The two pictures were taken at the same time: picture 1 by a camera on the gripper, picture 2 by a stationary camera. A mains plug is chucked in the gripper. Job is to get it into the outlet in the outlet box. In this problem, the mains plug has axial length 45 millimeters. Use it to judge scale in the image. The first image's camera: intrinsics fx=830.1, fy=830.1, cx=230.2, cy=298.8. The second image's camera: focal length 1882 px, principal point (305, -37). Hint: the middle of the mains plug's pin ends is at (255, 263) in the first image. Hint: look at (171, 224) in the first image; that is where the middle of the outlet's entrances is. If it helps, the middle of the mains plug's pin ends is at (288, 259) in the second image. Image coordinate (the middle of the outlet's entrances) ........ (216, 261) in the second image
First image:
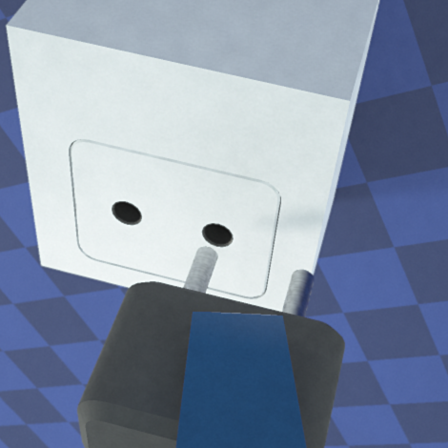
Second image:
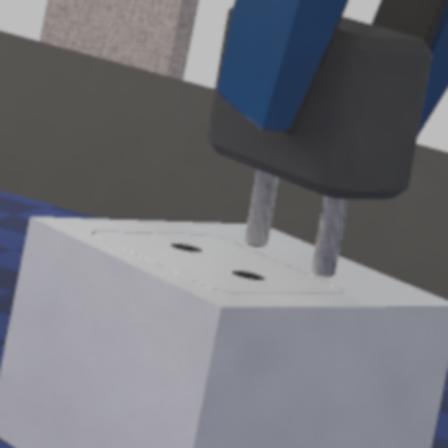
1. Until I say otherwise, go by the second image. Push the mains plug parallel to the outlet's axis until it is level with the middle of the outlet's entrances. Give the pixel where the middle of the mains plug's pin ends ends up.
(282, 289)
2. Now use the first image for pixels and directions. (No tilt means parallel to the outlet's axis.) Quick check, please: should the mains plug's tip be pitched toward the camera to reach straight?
No
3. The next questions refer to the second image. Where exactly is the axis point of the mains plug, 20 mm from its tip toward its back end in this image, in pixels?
(307, 153)
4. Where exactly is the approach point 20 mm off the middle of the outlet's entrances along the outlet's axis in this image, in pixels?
(237, 158)
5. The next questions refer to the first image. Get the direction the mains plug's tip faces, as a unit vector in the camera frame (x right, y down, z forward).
[0.25, -0.76, 0.60]
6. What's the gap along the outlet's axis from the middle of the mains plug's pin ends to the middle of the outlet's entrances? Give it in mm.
5.6 mm
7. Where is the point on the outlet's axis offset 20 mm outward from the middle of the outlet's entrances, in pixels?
(139, 296)
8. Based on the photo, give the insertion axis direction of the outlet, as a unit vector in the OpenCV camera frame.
[0.25, -0.73, 0.64]
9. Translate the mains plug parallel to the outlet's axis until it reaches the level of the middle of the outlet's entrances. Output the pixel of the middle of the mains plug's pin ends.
(262, 243)
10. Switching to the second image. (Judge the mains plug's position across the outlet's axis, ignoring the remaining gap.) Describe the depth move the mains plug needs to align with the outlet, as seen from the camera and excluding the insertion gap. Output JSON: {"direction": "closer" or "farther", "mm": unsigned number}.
{"direction": "farther", "mm": 13.2}
